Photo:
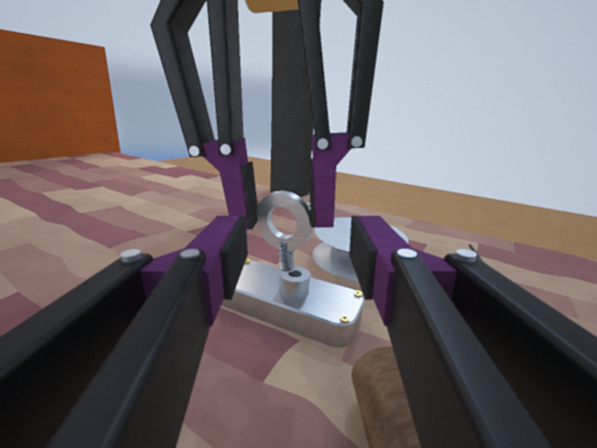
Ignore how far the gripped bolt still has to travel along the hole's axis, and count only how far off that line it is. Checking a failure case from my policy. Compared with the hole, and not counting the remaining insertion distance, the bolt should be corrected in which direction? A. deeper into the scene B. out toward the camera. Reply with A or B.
A
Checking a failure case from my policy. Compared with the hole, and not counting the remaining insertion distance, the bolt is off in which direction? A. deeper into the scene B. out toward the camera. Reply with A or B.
B
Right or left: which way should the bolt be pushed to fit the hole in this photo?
It should be pushed to the right.
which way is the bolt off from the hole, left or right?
left
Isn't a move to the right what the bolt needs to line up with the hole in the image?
Yes
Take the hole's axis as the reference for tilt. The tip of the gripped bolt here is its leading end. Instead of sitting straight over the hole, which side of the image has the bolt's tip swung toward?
Right
